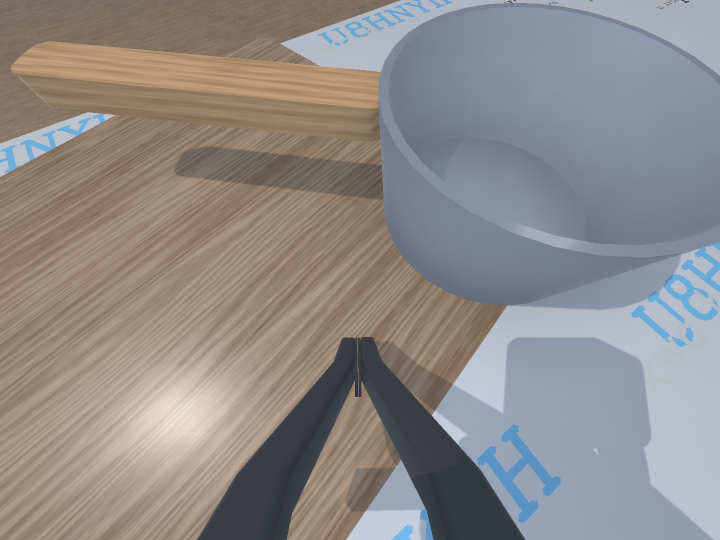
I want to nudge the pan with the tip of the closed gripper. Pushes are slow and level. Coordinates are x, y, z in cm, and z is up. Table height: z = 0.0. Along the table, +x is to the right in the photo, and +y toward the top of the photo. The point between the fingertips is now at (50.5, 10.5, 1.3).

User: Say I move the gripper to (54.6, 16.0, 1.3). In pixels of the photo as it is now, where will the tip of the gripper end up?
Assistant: (443, 230)

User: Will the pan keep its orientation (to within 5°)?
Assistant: Yes

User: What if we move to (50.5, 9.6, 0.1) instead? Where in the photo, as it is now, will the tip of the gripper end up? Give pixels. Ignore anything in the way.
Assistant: (357, 375)

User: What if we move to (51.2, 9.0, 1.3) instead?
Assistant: (376, 389)

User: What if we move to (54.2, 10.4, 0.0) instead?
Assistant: (443, 354)
